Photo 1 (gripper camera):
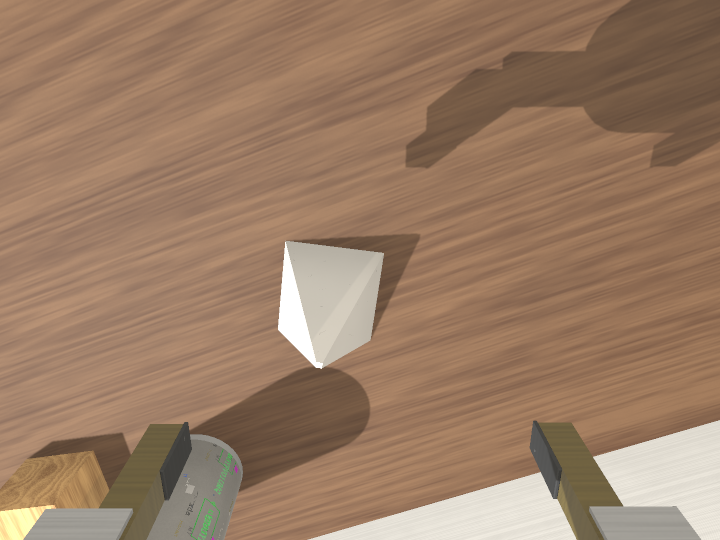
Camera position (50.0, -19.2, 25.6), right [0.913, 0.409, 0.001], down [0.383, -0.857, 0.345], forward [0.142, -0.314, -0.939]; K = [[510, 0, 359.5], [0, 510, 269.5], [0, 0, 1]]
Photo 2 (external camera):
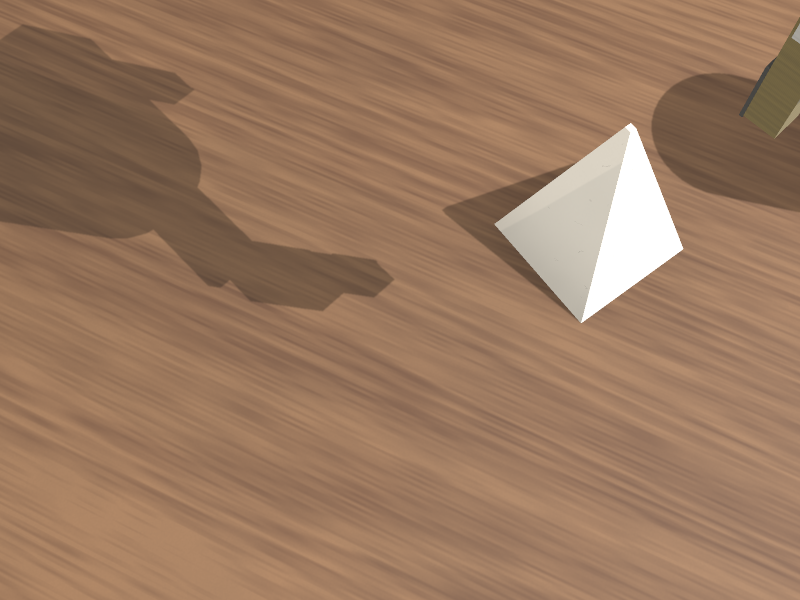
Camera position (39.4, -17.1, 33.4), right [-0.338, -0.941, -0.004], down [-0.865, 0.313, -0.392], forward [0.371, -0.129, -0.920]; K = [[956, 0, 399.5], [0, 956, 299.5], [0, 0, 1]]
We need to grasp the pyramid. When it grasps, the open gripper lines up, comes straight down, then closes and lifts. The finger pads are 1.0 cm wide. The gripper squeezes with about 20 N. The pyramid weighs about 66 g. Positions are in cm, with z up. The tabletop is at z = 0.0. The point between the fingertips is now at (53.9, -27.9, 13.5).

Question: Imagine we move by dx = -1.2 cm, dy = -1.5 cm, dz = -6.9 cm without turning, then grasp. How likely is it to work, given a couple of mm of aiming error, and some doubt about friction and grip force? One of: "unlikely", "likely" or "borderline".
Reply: likely
